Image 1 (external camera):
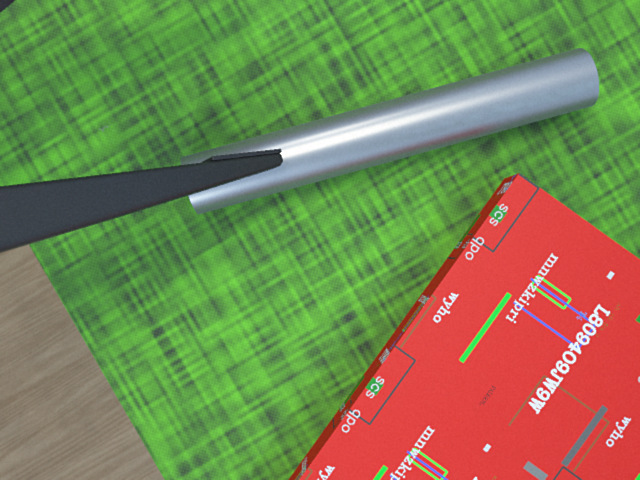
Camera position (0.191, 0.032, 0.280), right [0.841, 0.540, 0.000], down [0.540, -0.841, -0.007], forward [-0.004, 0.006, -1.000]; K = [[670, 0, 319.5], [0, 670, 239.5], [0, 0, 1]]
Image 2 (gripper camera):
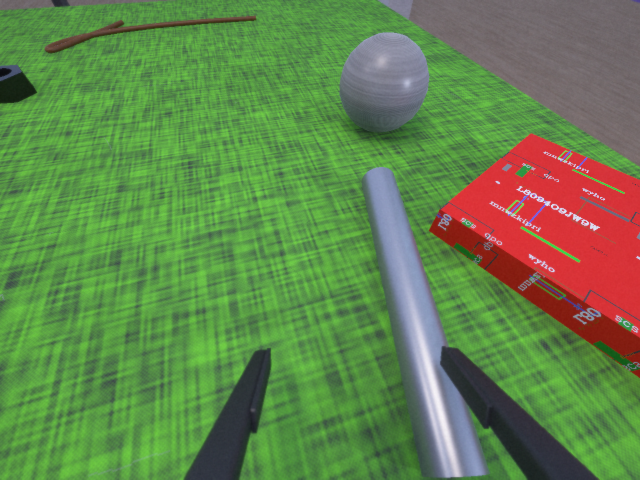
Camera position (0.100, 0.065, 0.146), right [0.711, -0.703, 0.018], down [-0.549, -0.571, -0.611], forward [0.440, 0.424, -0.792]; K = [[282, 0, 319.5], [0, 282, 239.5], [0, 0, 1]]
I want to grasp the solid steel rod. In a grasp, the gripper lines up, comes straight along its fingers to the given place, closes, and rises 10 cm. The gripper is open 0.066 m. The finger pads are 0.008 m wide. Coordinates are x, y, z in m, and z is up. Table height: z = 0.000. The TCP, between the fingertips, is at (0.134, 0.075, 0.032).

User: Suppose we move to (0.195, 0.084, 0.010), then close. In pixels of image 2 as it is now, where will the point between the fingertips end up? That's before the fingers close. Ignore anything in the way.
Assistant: (410, 275)

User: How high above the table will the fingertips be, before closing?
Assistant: 0.010 m

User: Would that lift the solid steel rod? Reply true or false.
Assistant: true

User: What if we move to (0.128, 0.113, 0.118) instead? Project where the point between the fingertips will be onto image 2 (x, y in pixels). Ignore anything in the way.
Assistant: (245, 109)
